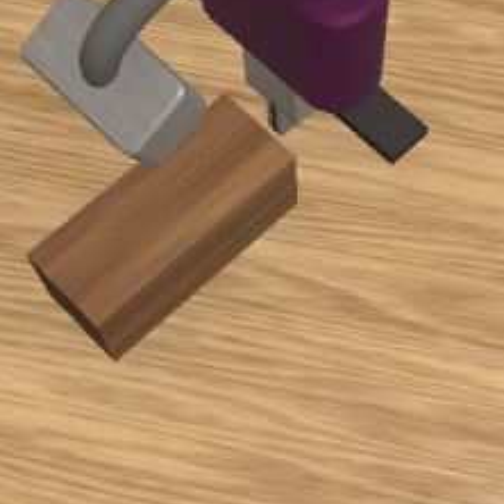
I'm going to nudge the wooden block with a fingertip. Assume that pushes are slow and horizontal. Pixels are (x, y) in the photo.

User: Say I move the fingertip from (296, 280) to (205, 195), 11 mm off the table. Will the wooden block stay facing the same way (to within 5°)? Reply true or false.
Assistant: false
